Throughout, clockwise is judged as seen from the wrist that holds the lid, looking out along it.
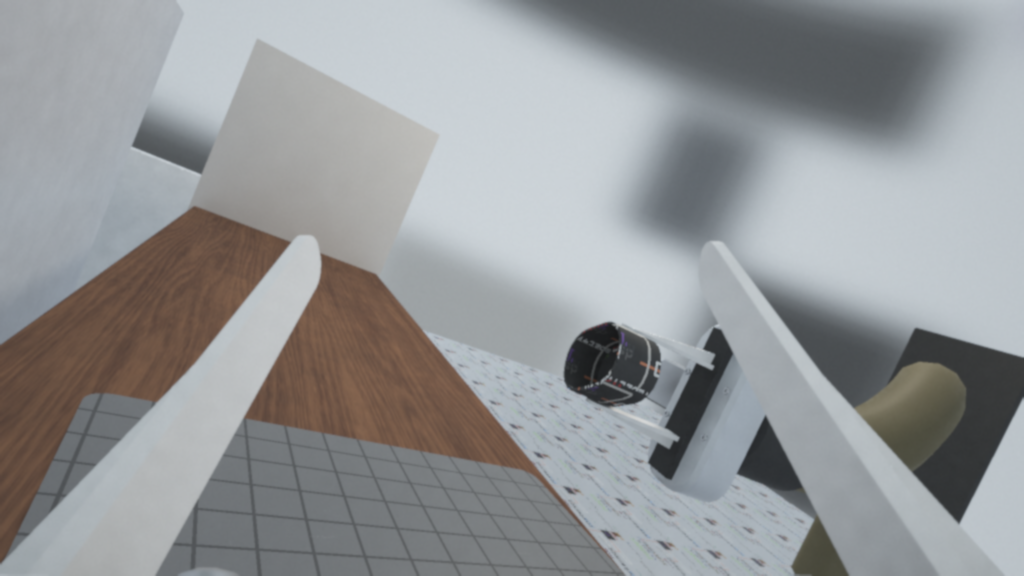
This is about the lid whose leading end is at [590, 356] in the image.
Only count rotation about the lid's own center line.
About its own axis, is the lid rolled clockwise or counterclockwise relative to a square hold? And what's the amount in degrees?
Clockwise, 28.6°
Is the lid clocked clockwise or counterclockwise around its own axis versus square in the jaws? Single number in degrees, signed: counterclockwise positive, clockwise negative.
-28.6
